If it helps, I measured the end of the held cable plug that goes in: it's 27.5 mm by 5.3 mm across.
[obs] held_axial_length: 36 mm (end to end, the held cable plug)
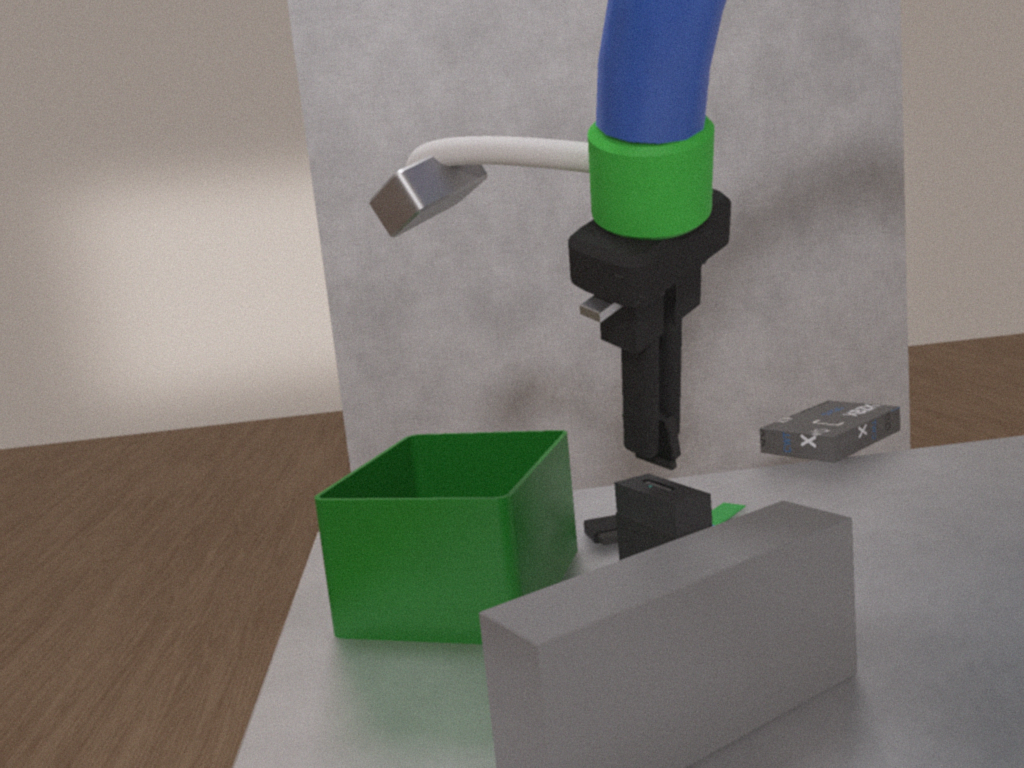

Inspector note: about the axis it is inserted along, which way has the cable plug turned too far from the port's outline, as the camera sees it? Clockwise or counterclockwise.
counterclockwise
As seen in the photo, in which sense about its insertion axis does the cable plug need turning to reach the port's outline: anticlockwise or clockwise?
clockwise
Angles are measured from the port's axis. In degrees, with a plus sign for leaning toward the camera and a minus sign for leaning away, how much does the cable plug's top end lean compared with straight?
+21.3°
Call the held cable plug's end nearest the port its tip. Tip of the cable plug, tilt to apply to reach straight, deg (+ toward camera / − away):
21.3°
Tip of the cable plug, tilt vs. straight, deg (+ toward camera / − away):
-21.3°
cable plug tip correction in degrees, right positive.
-4.4
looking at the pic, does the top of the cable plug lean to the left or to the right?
left
